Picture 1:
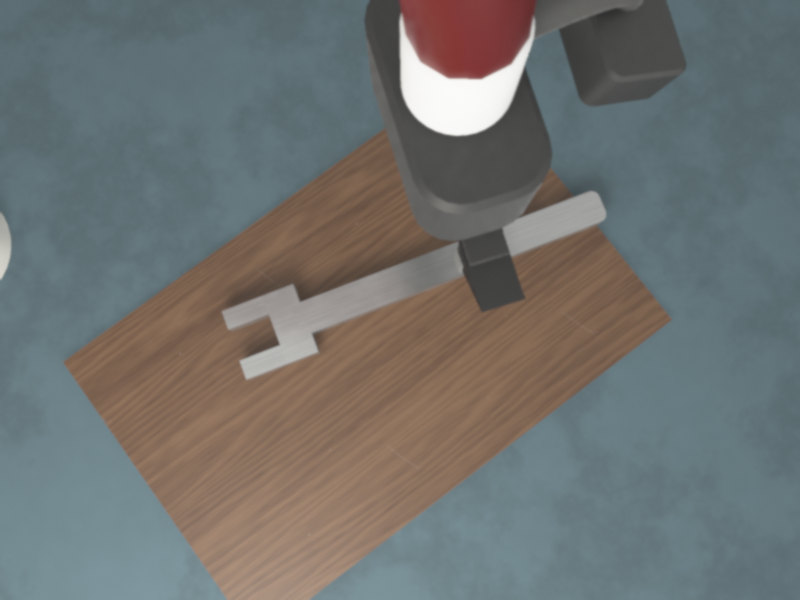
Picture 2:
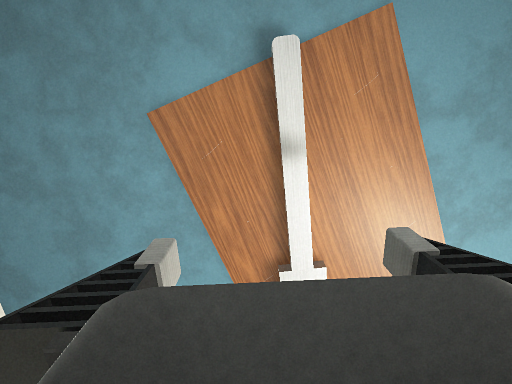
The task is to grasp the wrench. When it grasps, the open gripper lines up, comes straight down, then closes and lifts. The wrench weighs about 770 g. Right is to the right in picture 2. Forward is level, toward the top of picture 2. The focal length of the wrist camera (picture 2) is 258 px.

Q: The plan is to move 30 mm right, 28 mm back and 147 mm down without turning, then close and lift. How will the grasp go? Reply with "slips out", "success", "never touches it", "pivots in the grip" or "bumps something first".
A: success

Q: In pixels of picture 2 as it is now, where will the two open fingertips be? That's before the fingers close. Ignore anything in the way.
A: [250, 204] and [339, 200]
